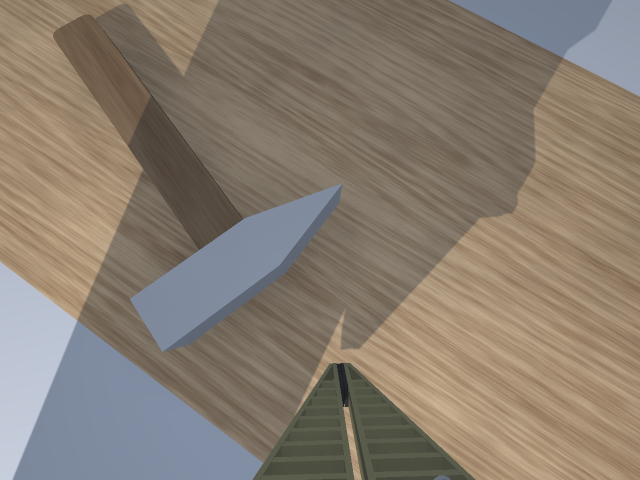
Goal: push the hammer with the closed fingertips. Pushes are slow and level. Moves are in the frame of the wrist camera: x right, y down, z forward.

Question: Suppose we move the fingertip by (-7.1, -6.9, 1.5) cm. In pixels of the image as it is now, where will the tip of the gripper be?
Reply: (211, 237)

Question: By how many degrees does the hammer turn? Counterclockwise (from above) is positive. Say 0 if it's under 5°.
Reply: 0
